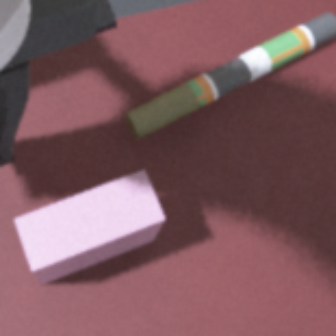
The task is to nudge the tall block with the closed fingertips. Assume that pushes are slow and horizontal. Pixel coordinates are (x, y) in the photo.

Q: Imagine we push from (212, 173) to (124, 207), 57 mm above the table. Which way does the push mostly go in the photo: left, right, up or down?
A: left

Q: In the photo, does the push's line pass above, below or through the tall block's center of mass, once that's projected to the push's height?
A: Through it

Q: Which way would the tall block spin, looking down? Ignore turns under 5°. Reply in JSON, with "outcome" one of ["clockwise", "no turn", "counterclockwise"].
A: {"outcome": "no turn"}
